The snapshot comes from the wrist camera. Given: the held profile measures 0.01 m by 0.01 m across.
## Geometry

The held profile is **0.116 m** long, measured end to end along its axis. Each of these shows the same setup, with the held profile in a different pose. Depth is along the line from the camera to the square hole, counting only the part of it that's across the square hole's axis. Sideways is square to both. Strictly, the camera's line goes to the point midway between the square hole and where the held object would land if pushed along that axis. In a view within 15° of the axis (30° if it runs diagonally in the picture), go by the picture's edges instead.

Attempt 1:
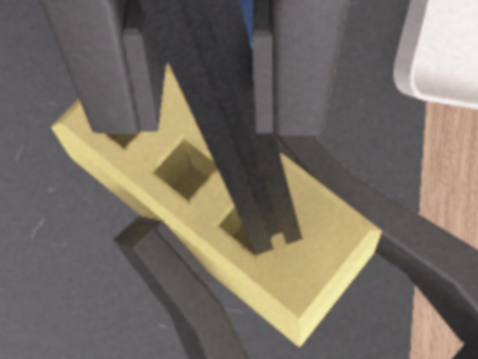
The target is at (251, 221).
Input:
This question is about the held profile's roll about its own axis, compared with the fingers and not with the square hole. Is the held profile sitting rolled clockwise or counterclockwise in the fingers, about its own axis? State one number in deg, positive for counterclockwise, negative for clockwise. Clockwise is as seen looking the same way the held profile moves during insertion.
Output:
19
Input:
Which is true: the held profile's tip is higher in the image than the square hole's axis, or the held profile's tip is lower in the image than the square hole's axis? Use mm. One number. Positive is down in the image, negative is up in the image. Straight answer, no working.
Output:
2.4
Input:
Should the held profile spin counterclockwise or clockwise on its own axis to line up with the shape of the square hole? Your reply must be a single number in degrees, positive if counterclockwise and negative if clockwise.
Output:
32
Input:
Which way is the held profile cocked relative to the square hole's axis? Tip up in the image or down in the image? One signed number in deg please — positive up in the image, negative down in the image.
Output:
-1
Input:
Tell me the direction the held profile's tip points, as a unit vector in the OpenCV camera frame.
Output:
[0.06, 0.40, 0.91]

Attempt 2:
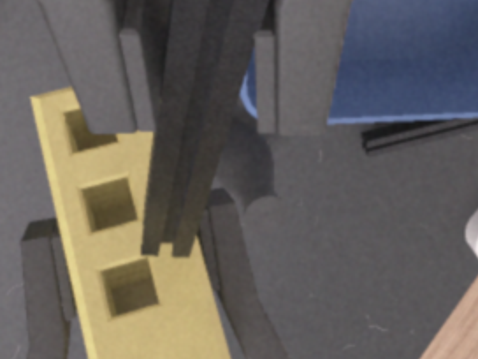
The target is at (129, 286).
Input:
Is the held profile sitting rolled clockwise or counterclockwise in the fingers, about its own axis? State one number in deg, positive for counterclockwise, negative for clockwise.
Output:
0
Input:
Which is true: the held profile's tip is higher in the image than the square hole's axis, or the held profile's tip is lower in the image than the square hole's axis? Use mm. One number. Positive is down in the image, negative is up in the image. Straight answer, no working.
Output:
-8.9
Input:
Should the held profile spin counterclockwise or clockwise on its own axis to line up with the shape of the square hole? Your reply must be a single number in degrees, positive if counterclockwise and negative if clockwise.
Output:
18
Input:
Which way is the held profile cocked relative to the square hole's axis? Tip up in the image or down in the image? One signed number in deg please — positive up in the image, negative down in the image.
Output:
-2
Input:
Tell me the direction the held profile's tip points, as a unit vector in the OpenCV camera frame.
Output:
[-0.20, 0.42, 0.88]

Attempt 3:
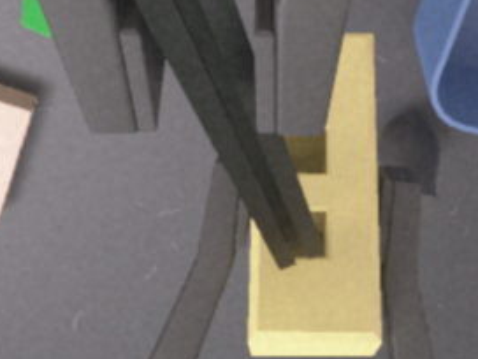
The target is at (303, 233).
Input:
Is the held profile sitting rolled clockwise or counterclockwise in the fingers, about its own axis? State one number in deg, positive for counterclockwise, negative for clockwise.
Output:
19
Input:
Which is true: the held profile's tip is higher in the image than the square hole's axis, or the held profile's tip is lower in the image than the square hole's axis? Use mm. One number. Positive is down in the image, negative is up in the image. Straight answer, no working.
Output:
3.8
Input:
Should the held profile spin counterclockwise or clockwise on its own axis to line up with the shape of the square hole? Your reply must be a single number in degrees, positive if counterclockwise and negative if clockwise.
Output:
-20
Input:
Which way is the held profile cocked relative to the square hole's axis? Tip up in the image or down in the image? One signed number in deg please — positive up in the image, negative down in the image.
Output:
-4
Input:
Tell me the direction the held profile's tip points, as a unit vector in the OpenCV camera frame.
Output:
[0.12, 0.44, 0.89]

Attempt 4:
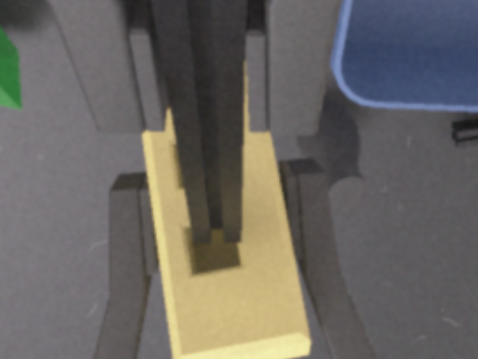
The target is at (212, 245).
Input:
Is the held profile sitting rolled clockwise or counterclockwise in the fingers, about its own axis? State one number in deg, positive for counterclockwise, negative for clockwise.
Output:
1
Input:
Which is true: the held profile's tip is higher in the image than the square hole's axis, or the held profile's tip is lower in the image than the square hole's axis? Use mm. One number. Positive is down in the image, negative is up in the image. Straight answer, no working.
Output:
-4.8
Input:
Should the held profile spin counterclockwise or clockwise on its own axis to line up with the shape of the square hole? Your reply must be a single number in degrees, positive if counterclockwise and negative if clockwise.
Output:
11
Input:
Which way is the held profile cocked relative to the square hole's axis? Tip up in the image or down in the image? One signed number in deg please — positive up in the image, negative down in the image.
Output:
0
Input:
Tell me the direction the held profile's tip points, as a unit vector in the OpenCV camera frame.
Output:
[-0.07, 0.39, 0.92]

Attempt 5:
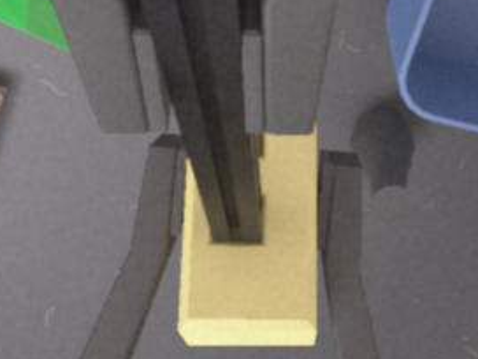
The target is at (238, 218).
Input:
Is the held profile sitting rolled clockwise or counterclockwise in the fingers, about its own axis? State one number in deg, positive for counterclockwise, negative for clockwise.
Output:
0
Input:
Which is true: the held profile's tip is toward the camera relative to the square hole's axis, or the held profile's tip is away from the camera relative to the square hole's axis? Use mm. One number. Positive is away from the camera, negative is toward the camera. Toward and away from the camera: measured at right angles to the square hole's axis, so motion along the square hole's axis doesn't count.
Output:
0.0
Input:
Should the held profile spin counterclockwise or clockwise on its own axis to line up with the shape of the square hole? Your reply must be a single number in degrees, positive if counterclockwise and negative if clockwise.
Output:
0
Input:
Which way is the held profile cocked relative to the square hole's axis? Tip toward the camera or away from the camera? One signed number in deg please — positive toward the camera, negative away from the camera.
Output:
0
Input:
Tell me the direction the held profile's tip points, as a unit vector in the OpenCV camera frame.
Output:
[-0.02, 0.38, 0.92]

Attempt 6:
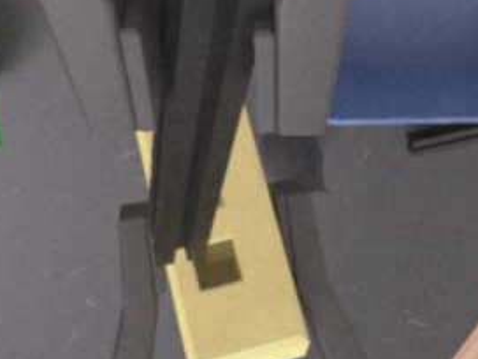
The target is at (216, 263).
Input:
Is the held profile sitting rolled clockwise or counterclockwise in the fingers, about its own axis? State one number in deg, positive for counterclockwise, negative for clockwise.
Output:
15
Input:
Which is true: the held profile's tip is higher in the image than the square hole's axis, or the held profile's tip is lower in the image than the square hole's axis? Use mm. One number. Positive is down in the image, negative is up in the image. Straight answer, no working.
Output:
1.9
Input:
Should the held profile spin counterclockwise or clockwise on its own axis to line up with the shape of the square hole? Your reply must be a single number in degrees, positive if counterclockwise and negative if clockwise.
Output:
1
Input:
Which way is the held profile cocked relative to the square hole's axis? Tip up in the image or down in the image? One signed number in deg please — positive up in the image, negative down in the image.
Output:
-3
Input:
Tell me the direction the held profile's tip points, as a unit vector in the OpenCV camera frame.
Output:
[-0.17, 0.44, 0.88]

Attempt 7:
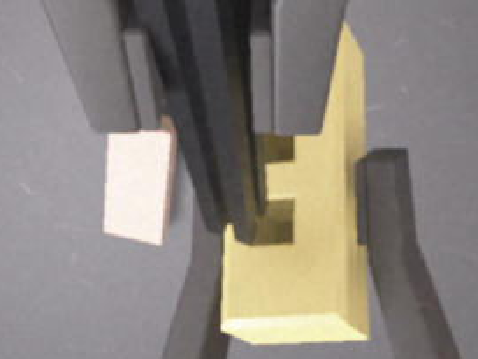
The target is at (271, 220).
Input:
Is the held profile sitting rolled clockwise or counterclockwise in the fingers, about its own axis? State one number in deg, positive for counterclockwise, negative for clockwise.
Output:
-20
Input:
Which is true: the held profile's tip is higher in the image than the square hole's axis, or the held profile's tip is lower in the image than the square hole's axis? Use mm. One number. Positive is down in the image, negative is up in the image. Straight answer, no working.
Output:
2.3
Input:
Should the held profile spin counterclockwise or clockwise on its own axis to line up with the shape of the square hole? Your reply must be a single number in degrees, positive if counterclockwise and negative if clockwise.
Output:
20
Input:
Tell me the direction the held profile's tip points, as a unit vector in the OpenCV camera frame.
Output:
[-0.02, 0.38, 0.92]

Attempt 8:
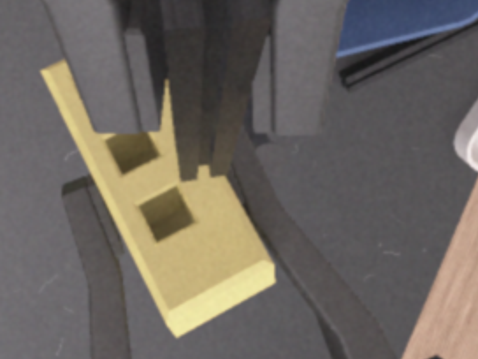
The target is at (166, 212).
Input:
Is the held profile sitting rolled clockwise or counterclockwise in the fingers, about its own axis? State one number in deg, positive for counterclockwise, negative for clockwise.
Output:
10
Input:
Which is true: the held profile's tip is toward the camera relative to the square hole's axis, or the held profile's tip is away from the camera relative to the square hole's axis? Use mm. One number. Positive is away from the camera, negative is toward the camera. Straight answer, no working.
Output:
1.3
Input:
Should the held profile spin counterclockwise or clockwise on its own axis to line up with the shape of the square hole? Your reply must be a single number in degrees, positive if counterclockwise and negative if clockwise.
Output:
19
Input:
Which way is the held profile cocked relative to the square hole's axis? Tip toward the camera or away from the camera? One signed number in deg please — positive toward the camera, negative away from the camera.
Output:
-12
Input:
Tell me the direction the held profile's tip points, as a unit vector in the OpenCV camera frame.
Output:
[-0.12, 0.21, 0.97]
